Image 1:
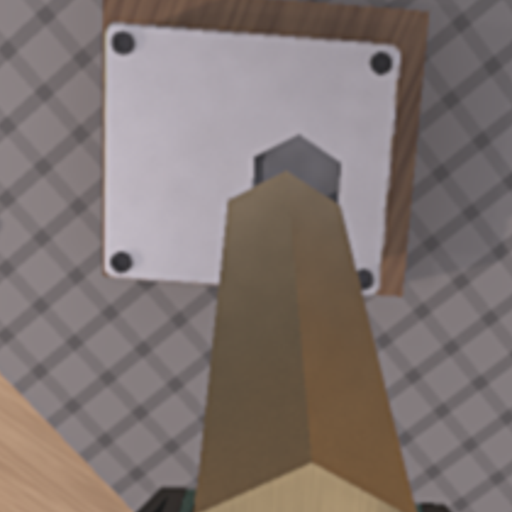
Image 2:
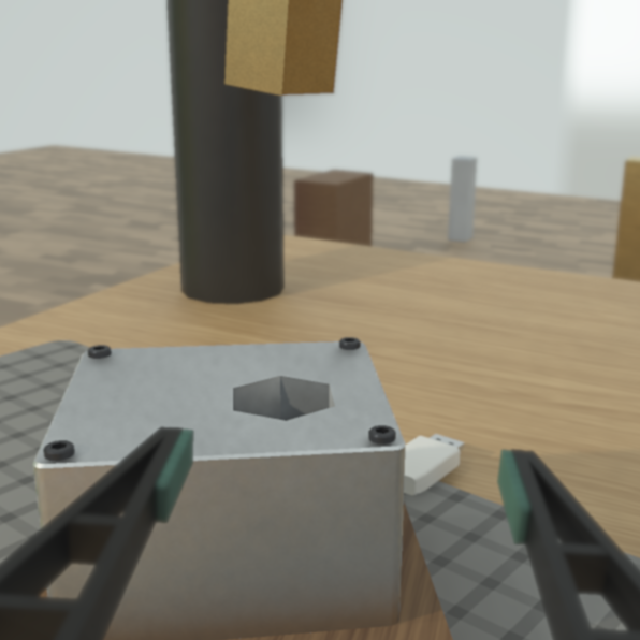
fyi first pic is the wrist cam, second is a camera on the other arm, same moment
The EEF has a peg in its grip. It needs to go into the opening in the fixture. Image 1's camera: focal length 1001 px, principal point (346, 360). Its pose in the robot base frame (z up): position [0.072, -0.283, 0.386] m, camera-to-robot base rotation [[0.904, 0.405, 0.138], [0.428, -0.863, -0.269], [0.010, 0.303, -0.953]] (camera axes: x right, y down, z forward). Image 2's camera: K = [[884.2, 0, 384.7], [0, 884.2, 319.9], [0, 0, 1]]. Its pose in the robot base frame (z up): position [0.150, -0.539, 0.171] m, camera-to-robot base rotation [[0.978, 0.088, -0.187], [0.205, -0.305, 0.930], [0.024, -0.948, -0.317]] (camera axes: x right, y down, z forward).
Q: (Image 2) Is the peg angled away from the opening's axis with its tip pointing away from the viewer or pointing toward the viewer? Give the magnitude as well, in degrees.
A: away, 7 degrees
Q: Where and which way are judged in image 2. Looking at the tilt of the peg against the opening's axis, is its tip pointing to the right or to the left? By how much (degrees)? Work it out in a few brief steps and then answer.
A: Tip at (278, 82)
10 mm back along its center line: (281, 40)
If it were straight, that would be at (278, 39)
The difference has a component of 3.4 px to the right
At about 4.2 px/mm, that's 3.4 / 4.2 = 0.8 mm
Its tail end leans asin(0.8 / 10) = 5° that way, so its tip points to the left
=> left, 5 degrees
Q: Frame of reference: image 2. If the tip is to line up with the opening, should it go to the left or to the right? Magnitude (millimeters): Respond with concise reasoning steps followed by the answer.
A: Tip at (278, 82), opening at (283, 396)
Gap along the axis ≈ 83.4 mm
Pushed straight in, it lands at (283, 396)
Its miss has a component of 0.0 px to the right
Scale that way ≈ 3.67 px/mm
Offset = 0.0 / 3.67 = 0.0 mm
=> 0.0 mm
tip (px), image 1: (282, 234)
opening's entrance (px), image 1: (296, 185)
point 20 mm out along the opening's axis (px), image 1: (293, 194)
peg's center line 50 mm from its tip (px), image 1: (288, 319)
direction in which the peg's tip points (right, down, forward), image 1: [-0.08, -0.43, 0.90]
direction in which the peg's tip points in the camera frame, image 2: [-0.12, 0.90, 0.42]
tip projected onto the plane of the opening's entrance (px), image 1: (296, 185)
